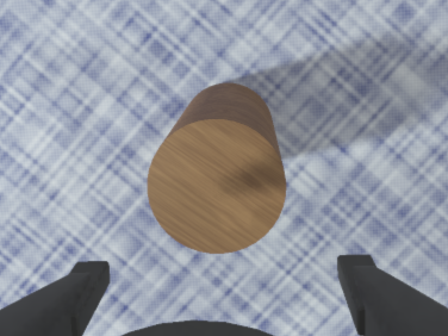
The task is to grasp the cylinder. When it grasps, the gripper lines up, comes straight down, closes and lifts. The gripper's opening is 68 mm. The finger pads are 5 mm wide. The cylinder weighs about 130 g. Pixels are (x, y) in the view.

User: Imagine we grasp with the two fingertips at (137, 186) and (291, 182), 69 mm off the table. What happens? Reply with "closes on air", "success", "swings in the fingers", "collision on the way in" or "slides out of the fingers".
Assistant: success
